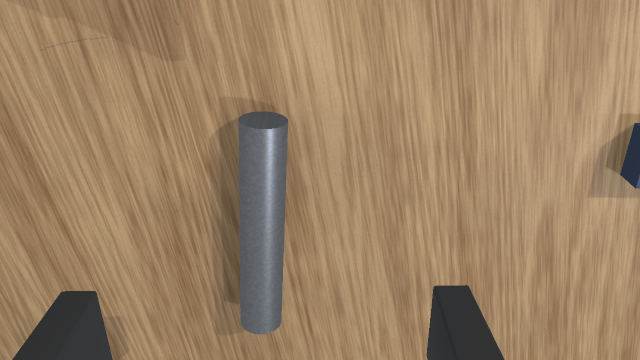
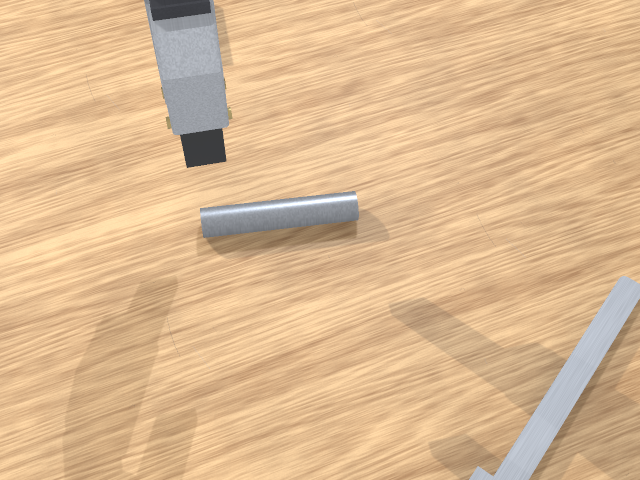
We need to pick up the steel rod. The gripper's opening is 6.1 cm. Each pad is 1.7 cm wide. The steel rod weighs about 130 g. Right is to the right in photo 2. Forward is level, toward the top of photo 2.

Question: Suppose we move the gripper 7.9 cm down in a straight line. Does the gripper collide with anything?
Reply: No.
